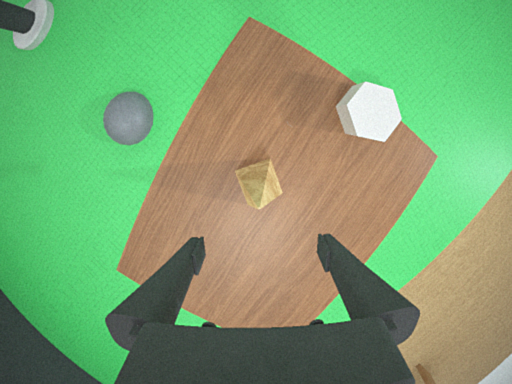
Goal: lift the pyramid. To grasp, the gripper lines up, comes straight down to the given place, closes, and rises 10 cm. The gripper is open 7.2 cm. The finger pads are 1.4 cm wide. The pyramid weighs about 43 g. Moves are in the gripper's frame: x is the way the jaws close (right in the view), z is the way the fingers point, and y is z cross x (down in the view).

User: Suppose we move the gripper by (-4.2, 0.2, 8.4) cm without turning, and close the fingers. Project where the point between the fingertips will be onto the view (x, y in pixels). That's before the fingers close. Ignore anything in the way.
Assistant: (215, 207)

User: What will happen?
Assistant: A finger hits the pyramid on the way in.

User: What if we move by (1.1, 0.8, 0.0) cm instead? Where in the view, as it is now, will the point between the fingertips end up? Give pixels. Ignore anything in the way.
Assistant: (278, 256)

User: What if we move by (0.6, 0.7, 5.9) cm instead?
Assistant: (268, 220)

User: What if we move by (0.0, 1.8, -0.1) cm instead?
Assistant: (261, 270)

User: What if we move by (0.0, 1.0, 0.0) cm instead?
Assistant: (261, 258)

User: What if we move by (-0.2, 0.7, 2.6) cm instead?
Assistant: (258, 238)

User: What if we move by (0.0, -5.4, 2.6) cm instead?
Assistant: (258, 154)

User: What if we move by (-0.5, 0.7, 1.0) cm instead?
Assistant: (254, 247)
